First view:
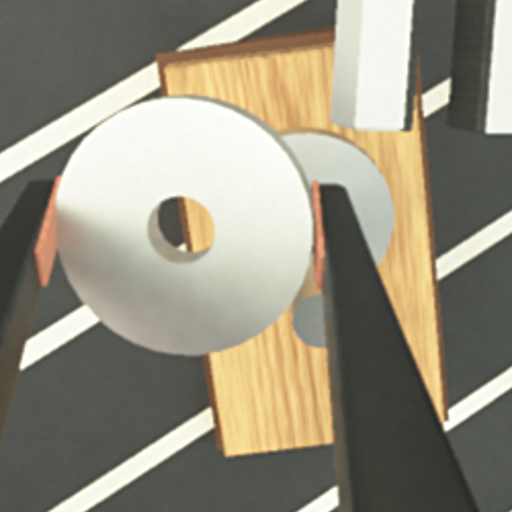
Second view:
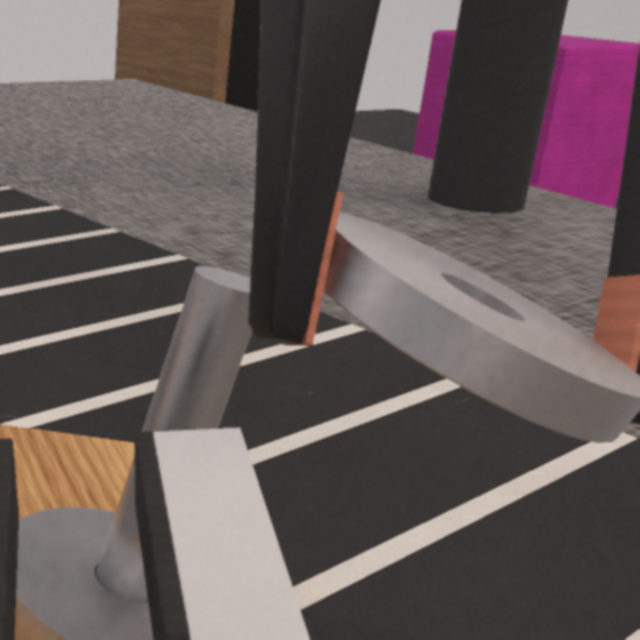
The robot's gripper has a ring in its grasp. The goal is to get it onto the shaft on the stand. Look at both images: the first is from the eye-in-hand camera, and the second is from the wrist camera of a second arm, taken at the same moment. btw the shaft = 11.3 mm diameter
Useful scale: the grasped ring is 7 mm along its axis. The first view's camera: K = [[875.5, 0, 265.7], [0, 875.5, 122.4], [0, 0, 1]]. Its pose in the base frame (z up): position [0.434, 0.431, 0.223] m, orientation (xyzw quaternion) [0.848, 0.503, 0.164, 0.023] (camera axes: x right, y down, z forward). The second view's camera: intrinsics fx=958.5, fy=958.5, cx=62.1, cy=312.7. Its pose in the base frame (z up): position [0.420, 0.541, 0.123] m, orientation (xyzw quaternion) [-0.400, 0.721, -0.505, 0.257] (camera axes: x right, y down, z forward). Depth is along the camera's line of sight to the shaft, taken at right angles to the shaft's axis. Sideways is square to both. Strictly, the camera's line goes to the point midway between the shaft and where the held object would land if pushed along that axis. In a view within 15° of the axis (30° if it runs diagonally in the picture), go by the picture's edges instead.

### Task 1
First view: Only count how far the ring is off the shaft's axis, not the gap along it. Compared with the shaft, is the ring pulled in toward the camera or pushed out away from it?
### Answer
Pulled in

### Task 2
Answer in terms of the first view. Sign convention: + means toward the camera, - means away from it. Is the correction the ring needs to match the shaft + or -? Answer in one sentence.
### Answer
The correction is -.

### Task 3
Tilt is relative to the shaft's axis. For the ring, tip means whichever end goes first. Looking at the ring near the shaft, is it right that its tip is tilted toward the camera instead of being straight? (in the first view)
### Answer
No

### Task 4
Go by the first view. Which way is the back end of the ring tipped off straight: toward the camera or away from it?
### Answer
The back end is tipped toward the camera.

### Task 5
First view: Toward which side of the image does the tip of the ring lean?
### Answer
Right

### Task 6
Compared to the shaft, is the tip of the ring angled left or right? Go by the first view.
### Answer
Right.
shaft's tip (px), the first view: [321, 321]
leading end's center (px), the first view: [189, 219]
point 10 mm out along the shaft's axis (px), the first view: [326, 347]
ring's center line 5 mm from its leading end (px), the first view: [183, 226]
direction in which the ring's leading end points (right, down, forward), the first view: [0.13, -0.15, 0.98]
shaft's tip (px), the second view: [230, 279]
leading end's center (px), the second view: [452, 340]
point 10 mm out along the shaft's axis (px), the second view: [251, 217]
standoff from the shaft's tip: 4.1 mm
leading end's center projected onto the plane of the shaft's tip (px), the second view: [441, 367]
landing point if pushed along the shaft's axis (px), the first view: [191, 211]

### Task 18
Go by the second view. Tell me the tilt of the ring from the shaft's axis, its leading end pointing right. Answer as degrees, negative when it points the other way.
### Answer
-10

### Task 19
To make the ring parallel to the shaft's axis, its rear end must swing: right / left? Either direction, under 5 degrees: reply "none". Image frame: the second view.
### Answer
left
